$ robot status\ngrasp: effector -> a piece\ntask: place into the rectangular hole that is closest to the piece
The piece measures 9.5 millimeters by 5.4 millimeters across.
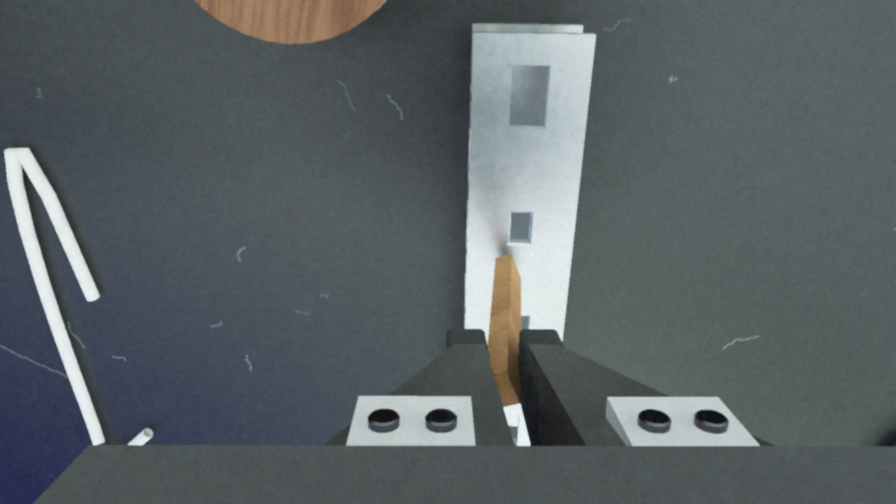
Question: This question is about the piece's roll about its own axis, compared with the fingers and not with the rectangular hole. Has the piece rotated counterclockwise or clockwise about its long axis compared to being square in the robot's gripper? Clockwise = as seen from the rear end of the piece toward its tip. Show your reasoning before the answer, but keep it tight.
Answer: Across its tip, its midline runs from [500, 270] to [516, 266]
Square in the fingers, that would run from [499, 267] to [517, 268]
So it's rolled about 22° counterclockwise
Answer: Counterclockwise

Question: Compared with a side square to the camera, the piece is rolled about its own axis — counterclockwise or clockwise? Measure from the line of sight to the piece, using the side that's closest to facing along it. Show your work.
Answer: Across its tip, its midline runs from [500, 270] to [516, 266]
Square to the camera, that would run from [499, 267] to [517, 268]
So it's rolled about 21° counterclockwise
Answer: Counterclockwise

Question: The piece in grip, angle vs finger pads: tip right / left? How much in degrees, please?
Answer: Right, 7°

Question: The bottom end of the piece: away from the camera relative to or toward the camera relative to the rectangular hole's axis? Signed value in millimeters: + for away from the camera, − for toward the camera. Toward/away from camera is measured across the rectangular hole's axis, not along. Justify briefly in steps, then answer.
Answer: Tip at [508, 268], rectangular hole at [520, 228]
Gap along the axis ≈ 3.5 mm
Pushed straight in, it lands at [507, 263]
Its miss has a component of 31.8 px away from the camera
Scale that way ≈ 2.9 px/mm
Offset = 31.8 / 2.9 = 11.0 mm
Answer: 11.0

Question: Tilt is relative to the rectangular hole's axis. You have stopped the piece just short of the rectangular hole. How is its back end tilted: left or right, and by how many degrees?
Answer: Left, 5°

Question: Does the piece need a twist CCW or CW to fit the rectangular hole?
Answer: It needs a 22° twist CW.

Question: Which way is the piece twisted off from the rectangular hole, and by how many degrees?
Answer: Counterclockwise, 22°
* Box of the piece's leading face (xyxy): [495, 252, 521, 283]
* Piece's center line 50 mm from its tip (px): [503, 367]
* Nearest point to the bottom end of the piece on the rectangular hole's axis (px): [521, 233]
